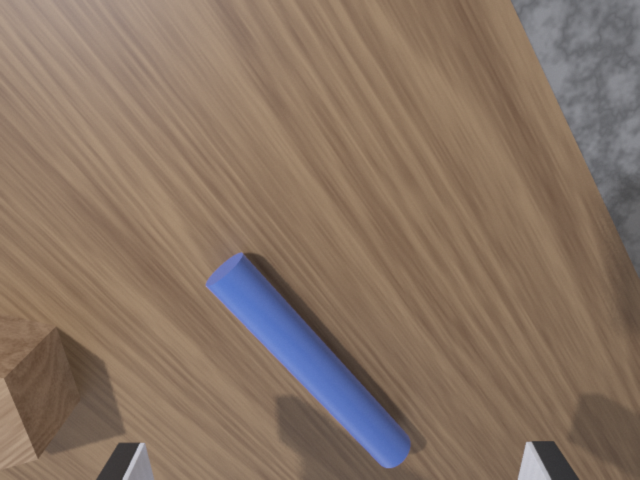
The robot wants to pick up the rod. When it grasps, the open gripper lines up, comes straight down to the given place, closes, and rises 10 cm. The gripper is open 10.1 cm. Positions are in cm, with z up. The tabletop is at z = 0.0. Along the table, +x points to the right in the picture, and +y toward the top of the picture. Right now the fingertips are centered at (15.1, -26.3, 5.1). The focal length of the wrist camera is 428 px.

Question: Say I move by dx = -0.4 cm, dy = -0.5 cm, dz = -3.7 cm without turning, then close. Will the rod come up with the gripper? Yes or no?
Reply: No
